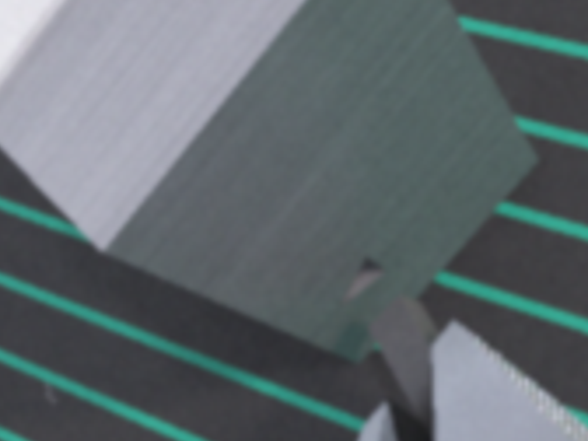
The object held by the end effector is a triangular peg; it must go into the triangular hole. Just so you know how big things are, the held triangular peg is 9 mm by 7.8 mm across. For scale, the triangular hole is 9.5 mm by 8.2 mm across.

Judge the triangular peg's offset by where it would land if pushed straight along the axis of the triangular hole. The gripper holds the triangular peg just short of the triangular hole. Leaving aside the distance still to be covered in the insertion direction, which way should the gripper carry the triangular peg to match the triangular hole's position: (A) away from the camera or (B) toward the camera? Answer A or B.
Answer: B

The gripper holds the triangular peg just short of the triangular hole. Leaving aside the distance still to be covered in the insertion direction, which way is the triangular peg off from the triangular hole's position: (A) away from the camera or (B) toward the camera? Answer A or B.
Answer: A

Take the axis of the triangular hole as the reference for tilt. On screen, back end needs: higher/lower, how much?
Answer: Higher, 16°

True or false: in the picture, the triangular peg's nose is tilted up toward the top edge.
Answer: True
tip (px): (395, 308)
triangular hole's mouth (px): (365, 277)
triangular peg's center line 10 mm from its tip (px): (428, 365)
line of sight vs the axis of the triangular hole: 67°
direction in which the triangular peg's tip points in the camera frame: [-0.46, -0.85, 0.27]

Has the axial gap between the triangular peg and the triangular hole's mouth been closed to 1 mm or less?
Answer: no
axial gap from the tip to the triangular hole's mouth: 6 mm
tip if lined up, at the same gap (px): (393, 303)
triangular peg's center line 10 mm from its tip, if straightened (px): (443, 352)
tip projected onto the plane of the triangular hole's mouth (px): (367, 282)
